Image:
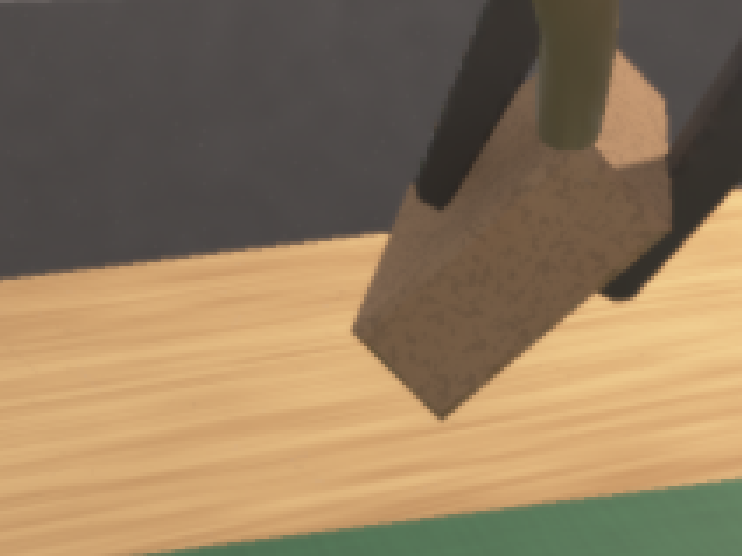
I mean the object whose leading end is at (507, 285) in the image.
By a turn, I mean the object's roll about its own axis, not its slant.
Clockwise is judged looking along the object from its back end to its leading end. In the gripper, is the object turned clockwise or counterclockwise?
counterclockwise
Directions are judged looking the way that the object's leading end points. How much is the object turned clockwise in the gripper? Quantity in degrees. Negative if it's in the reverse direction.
-18
